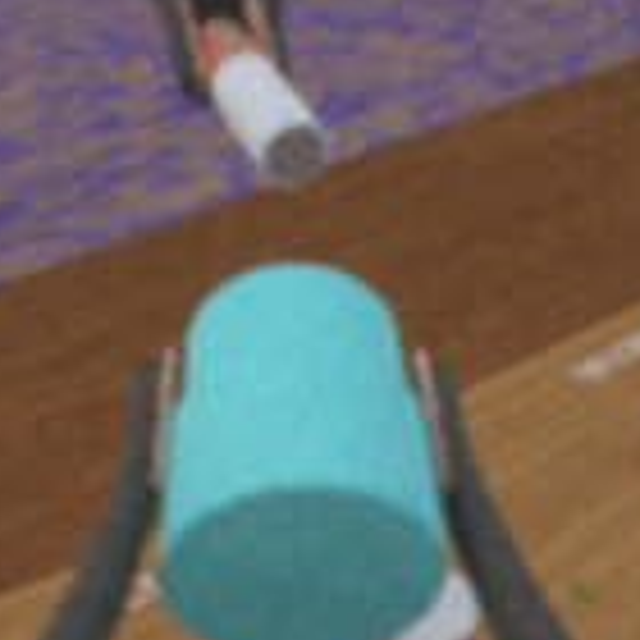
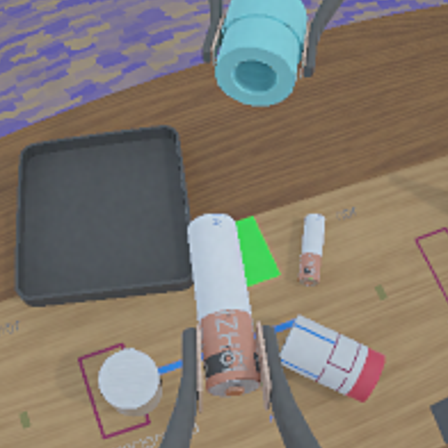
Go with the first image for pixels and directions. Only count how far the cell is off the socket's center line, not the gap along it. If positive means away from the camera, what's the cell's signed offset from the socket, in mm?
+4 mm
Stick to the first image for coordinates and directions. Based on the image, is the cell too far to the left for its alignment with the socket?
No
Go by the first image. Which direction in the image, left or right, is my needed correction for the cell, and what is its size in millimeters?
Left, 3 mm
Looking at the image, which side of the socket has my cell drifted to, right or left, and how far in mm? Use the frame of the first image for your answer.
Right, 3 mm
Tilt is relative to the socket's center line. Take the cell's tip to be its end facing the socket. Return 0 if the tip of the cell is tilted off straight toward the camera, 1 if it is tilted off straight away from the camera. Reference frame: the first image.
1
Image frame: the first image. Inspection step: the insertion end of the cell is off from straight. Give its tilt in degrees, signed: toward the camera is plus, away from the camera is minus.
-5°
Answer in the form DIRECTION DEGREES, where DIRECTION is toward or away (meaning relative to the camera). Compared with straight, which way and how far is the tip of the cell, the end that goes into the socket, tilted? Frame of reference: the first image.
away 5
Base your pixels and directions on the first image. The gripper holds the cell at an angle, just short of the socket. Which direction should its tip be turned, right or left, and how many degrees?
Left, 18 degrees
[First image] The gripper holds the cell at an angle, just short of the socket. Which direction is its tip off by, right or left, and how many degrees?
Right, 18 degrees
